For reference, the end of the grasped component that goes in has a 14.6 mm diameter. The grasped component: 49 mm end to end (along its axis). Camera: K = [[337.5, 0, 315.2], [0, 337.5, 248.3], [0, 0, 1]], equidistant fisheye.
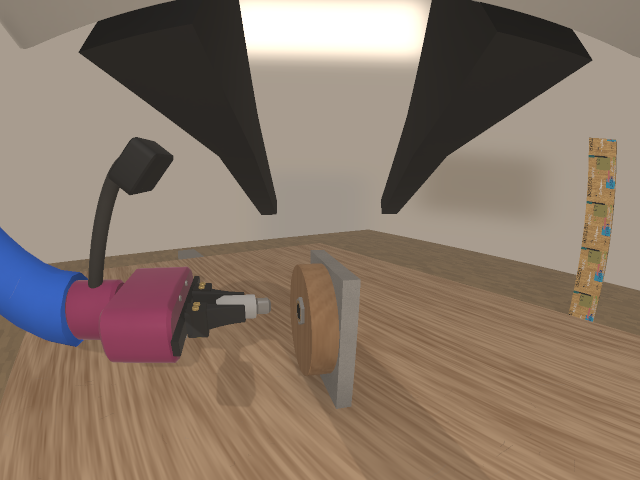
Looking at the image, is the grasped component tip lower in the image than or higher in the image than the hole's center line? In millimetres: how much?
Higher, 6.6 mm
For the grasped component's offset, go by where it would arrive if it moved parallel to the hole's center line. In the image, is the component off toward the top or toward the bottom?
Top
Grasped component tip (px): [270, 305]
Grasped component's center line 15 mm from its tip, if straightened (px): [253, 306]
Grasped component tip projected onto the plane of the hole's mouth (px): [295, 304]
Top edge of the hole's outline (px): [297, 302]
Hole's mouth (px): [298, 311]
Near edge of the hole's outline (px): [300, 311]
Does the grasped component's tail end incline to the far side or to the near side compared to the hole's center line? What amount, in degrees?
Near side, 4°
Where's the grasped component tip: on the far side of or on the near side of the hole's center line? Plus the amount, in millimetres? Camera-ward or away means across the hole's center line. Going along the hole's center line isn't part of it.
Unclear from this view: somewhere between 1.0 mm to the near side and 20.0 mm to the far side. I'd look again from closer, or from another side.
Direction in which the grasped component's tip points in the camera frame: [0.95, -0.02, 0.31]
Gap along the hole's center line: 23.4 mm
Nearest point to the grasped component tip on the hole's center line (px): [272, 312]
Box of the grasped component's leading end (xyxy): [269, 299, 271, 311]
